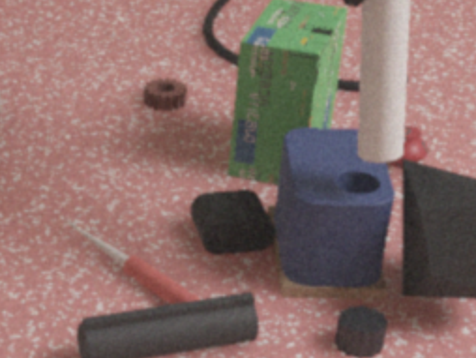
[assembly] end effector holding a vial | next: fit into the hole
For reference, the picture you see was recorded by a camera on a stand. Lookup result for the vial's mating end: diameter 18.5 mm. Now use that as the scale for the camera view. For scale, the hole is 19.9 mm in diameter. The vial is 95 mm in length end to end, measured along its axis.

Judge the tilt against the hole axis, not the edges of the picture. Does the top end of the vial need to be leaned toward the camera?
Yes
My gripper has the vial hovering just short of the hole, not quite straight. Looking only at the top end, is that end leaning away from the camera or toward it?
Away from the camera.
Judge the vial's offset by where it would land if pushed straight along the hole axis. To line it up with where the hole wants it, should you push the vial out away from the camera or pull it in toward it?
Push out
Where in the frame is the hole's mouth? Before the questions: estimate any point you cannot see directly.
(357, 182)
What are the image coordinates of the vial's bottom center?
(380, 155)
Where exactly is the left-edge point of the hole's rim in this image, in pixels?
(334, 179)
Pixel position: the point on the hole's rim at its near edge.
(355, 193)
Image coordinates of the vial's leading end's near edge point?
(378, 162)
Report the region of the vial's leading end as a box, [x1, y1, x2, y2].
[359, 148, 400, 162]
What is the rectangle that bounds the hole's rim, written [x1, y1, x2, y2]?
[334, 171, 380, 193]
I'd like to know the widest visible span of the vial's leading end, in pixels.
40 px
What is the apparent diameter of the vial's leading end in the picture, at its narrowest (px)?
15 px
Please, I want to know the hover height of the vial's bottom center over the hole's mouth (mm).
18.6 mm
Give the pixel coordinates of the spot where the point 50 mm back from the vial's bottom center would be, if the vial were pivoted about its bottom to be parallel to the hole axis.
(398, 45)
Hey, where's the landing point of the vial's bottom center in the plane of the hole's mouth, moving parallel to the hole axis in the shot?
(373, 193)
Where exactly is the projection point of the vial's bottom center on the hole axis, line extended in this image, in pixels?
(363, 144)
